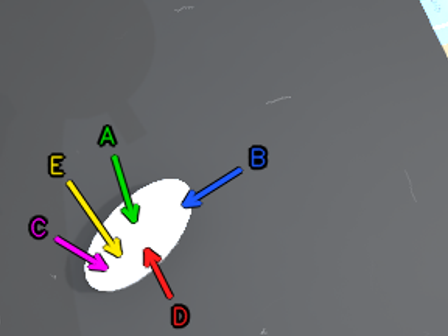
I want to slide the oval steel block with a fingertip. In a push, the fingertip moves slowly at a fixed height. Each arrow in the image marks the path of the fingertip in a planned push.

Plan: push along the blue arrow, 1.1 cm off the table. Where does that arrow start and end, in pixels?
From [239, 170] to [185, 204]

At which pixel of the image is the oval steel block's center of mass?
[139, 236]

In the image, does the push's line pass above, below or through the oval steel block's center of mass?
Through it

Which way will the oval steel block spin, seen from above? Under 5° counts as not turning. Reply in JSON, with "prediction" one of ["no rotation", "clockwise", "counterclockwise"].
{"prediction": "no rotation"}
